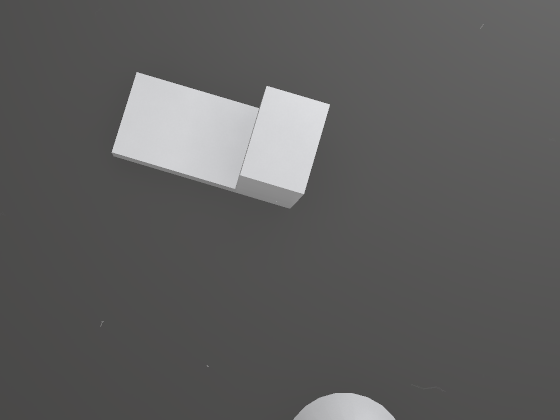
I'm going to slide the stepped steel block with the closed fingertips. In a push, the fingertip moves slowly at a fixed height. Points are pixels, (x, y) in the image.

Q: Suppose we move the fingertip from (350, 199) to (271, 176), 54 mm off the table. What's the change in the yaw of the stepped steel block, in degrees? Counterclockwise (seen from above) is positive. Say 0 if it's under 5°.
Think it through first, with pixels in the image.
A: In the image, it goes mostly left.
The center of mass is at (249, 145). Projected to the push's height, it's at (253, 133).
The push's line passes below the center of mass.
Pushing left, below the center of mass, turns it clockwise.
Answer: -14
